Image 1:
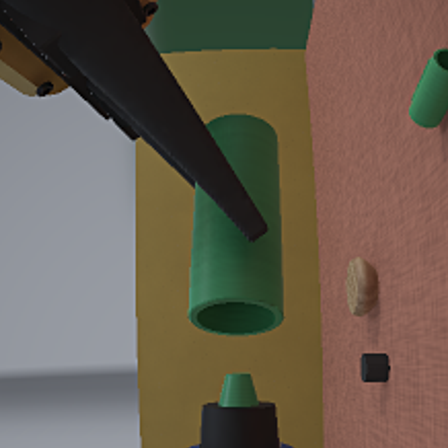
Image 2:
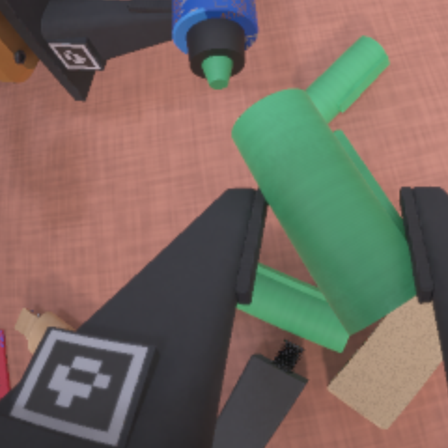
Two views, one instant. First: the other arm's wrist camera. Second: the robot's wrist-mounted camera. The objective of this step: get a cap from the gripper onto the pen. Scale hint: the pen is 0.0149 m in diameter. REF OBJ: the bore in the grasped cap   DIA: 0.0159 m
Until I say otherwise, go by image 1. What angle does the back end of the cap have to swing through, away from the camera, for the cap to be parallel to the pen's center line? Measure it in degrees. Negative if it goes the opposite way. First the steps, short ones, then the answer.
If it were straight, the cap would be seen about 93° from end-on
It's seen about 114° from end-on
Its back end leans 114 - 93 = 21° away from the camera, so its leading end points toward the camera
So: -21

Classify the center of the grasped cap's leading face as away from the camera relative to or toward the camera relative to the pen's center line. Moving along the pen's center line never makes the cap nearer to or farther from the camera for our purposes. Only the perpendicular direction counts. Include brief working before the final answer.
Image 1: leading end at (236, 319), pen at (238, 373)
Image 2: leading end at (270, 116), pen at (218, 84)
Let g be the gap along the axis, d the offset away from image 1's camera, and s the offset to the right in image 1
s ≈ -0.2 mm
In image 1 it looks 11.0 mm out along the axis: 1.0 g + 0.05 d = 11.0
In image 2 it looks 10.6 mm across the axis (right is positive): 0.99 d + 0.17 s = 10.6
Solving: g = 10.5 mm, d = 10.7 mm
So: Away

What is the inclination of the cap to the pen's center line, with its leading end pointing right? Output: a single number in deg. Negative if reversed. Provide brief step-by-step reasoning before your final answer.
Leading end at (236, 319)
30 mm back along its center line: (237, 198)
If it were straight, that would be at (233, 176)
The difference has a component of 3.9 px right
At about 4.66 px/mm, that's 3.9 / 4.66 = 0.8 mm
Its back end leans asin(0.8 / 30) = 2° that way, so its leading end points left
So: -2
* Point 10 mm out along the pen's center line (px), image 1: (237, 318)
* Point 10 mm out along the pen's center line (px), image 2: (222, 122)
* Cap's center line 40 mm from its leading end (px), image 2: (369, 275)
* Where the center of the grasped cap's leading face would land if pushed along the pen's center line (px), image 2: (264, 76)
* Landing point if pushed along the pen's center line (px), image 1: (237, 371)

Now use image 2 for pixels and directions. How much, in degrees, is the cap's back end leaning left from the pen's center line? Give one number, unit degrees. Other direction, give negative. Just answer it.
-21
